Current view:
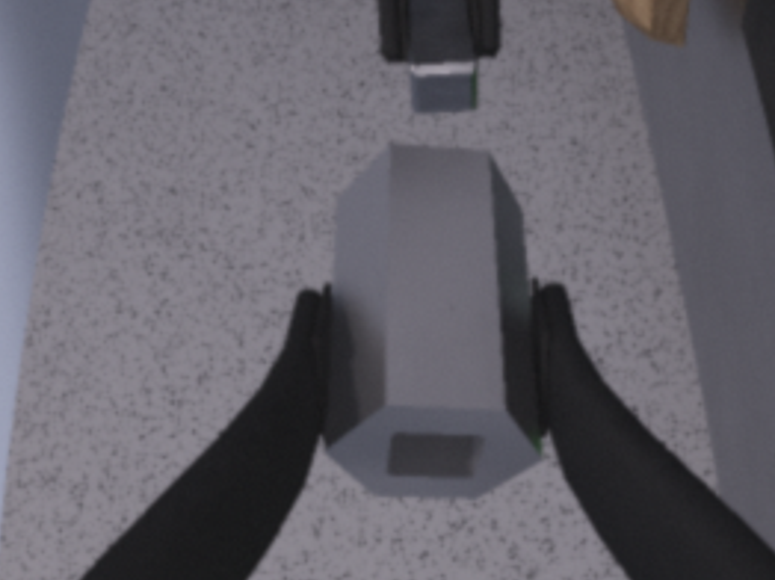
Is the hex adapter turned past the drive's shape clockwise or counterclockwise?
clockwise
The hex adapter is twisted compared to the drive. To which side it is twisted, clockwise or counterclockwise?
Clockwise
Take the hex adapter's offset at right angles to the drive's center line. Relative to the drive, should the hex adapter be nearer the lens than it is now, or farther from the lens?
Farther
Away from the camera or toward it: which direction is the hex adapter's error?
Toward the camera.
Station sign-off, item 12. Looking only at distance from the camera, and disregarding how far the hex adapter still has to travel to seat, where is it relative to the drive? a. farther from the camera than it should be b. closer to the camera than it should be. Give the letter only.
b
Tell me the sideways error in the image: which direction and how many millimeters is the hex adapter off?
Left, 4.4 mm
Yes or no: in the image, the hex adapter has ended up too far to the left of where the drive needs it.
Yes
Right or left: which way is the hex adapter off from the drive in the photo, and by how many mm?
Left, 4.4 mm
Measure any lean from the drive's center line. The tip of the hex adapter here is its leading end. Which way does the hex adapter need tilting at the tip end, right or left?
Left
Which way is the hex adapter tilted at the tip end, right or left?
Right
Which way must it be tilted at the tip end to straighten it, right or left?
left
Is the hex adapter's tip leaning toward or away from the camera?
It's leaning away from the camera.
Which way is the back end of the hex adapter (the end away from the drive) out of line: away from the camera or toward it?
Toward it
